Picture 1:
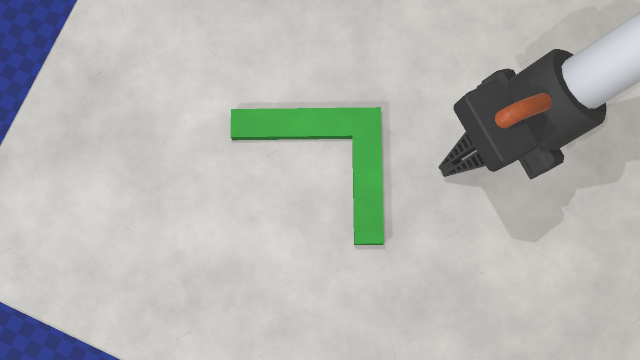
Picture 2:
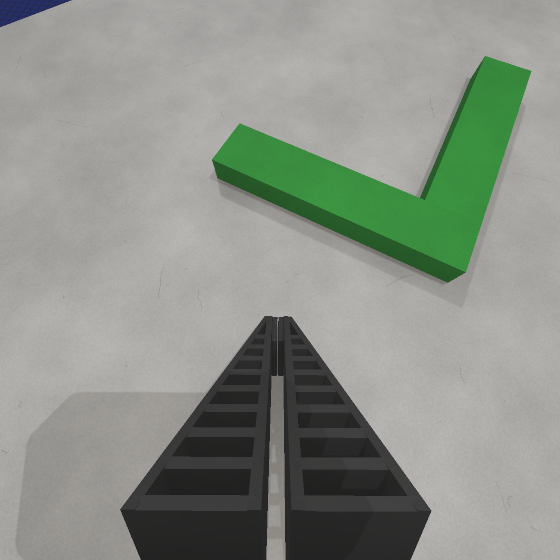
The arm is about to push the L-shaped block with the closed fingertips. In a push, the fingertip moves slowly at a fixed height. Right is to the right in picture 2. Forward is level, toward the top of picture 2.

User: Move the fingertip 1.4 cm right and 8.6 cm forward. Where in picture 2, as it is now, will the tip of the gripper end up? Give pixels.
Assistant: (306, 162)

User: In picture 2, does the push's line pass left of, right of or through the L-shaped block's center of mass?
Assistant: Left of it

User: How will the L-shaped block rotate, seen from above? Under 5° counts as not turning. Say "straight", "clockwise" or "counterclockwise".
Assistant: clockwise

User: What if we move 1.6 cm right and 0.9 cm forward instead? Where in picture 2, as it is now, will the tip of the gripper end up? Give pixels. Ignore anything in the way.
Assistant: (316, 311)
